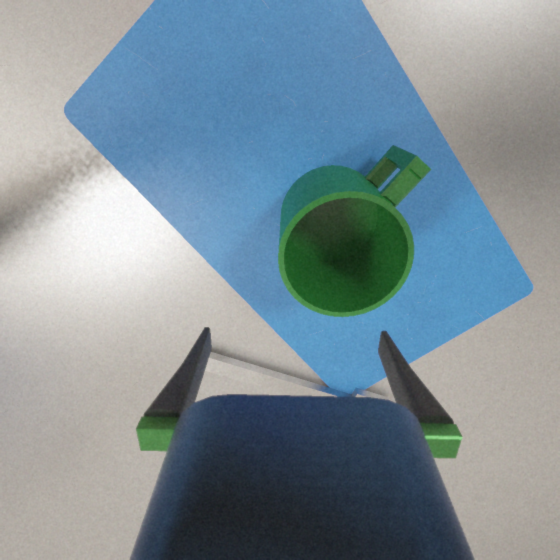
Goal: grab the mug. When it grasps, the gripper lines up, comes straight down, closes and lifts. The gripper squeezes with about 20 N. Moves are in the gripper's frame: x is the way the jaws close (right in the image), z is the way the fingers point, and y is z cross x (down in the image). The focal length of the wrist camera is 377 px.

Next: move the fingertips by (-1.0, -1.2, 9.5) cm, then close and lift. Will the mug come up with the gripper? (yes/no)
yes
